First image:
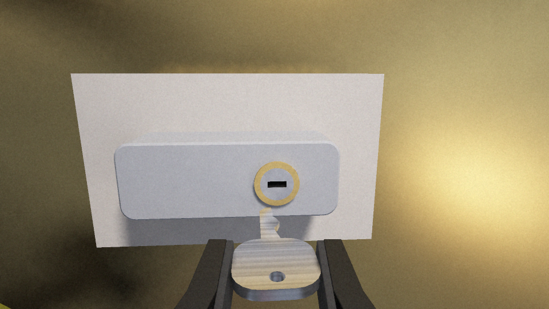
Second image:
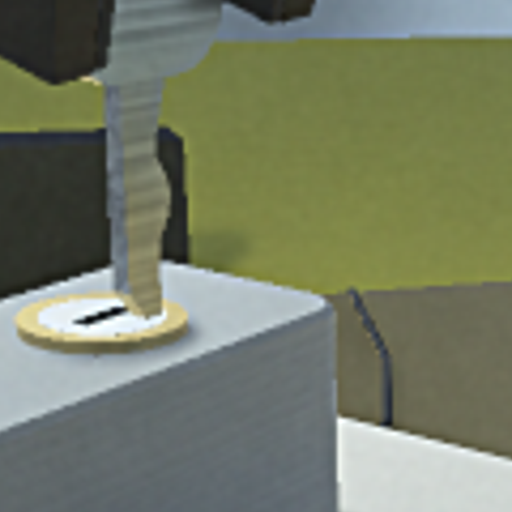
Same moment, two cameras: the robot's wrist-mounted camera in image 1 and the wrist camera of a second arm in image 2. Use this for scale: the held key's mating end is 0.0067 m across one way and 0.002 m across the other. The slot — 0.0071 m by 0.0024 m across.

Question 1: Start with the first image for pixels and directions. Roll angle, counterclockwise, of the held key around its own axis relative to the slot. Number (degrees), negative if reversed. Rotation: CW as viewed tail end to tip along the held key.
0.0
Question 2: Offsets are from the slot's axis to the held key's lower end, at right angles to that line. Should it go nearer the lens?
Yes
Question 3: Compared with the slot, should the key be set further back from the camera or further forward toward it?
Further forward
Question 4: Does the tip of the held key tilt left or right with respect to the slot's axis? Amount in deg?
Left, 0.8°
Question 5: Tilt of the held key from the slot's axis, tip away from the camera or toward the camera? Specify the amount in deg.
Toward, 0.8°
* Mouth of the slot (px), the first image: (277, 184)
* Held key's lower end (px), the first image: (268, 209)
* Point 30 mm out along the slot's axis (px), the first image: (283, 219)
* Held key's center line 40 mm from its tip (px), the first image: (276, 279)
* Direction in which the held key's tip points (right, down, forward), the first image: [-0.07, -0.24, 0.97]
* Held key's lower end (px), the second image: (146, 315)
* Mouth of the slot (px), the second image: (102, 316)
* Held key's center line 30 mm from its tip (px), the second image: (133, 4)
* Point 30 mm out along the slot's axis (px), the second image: (81, 17)
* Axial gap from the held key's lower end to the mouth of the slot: 2.6 mm
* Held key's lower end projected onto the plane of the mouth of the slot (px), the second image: (148, 340)
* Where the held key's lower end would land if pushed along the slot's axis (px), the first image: (268, 207)
